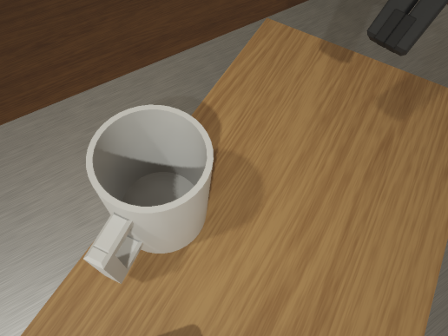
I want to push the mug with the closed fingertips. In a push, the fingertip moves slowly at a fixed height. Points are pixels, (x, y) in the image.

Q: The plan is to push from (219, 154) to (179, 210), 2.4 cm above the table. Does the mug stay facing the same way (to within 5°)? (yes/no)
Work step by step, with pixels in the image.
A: In the image, it goes mostly down.
The center of mass is at (153, 197). Projected to the push's height, it's at (154, 204).
The push's line passes right of the center of mass.
Pushing down, right of the center of mass, turns it clockwise.
Answer: no
